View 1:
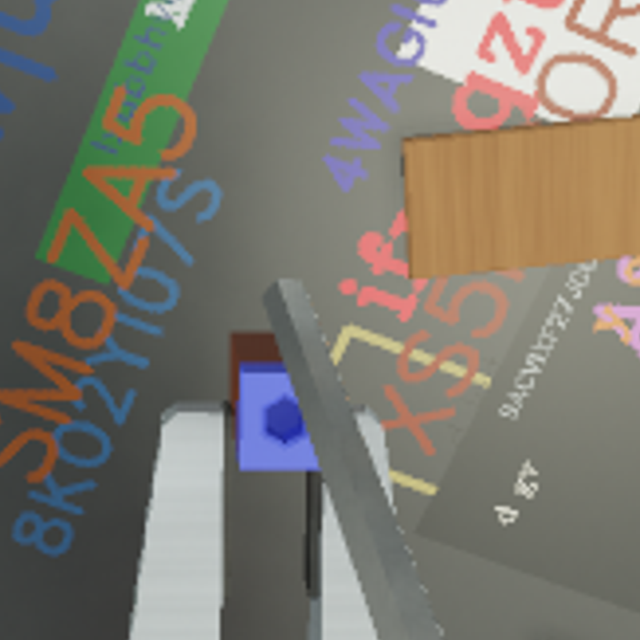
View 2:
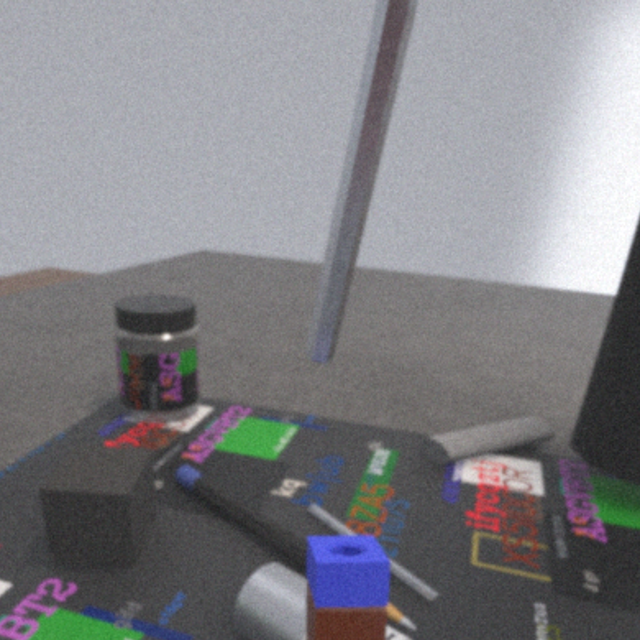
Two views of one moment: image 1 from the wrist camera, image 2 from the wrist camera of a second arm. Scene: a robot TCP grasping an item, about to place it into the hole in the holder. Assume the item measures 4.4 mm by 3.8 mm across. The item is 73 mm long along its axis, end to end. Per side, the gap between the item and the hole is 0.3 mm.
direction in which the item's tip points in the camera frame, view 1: [-0.16, -0.46, 0.87]
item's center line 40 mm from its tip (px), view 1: (399, 607)
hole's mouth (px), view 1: (285, 421)

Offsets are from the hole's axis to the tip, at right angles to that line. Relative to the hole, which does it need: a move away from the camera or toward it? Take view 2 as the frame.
toward

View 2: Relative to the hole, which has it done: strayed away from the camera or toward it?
away
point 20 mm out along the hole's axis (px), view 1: (301, 463)
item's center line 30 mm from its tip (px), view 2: (368, 132)
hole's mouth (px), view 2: (346, 548)

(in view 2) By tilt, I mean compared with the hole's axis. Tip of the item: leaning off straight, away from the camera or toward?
Away

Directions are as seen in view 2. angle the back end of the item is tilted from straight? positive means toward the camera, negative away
+23°
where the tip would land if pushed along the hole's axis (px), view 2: (315, 513)
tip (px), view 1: (284, 296)
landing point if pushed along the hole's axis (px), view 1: (267, 270)

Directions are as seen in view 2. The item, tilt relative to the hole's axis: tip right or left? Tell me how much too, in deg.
left, 11 degrees

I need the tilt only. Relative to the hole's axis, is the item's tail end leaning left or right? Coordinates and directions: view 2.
right
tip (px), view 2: (318, 357)
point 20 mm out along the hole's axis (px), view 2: (351, 402)

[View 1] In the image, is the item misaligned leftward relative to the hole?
Yes
